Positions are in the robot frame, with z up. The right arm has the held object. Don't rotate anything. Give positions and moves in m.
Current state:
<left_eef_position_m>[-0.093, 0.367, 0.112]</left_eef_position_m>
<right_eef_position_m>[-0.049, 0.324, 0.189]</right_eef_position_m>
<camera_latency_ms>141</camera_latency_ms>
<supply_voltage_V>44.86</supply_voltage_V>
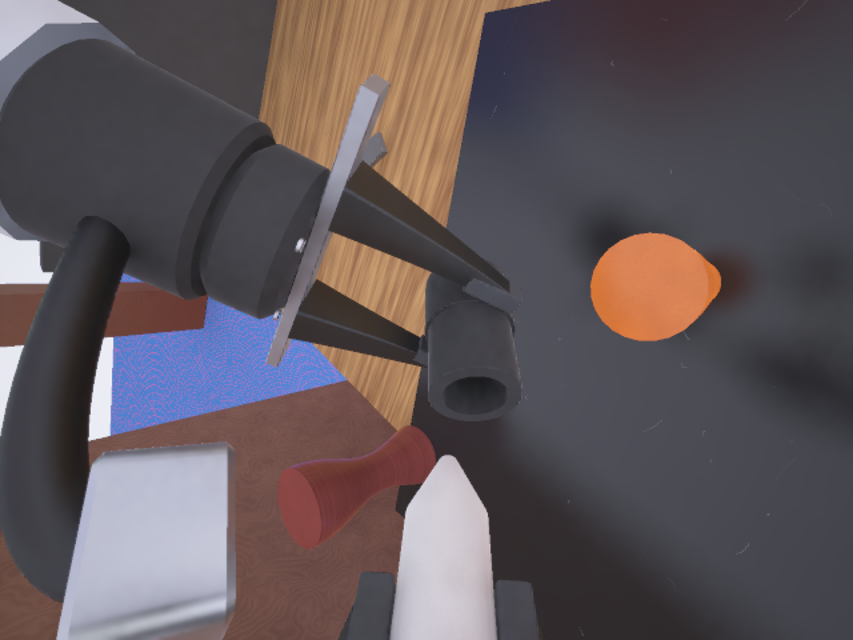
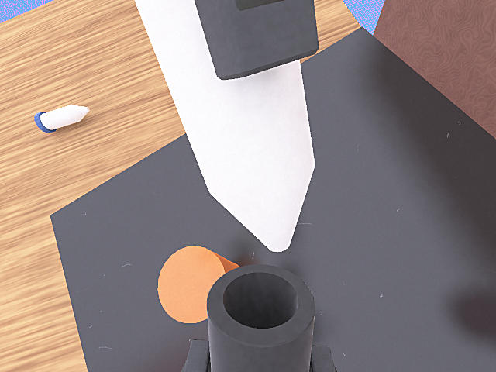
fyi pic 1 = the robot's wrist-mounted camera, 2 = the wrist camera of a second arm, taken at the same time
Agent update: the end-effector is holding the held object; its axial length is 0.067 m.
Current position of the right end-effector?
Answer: [-0.049, 0.324, 0.189]

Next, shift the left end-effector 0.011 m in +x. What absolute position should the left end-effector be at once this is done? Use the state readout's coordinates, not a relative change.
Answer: [-0.082, 0.367, 0.112]
